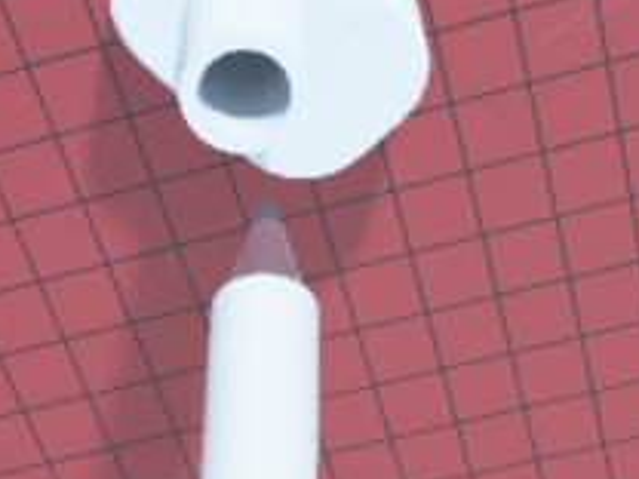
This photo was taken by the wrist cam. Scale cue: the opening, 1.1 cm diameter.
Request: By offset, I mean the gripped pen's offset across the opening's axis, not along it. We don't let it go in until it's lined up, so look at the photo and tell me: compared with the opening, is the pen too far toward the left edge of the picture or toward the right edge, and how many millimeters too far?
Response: Toward the right edge, 2.6 mm
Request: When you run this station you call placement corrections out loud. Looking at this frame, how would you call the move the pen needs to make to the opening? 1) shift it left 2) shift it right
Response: 1
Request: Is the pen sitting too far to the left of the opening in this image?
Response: No
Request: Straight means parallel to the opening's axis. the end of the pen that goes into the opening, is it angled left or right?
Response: right
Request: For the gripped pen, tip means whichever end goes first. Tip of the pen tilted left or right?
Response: Right
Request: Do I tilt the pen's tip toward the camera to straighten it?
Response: No.
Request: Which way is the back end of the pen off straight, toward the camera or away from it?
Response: Away from the camera, by 17°.
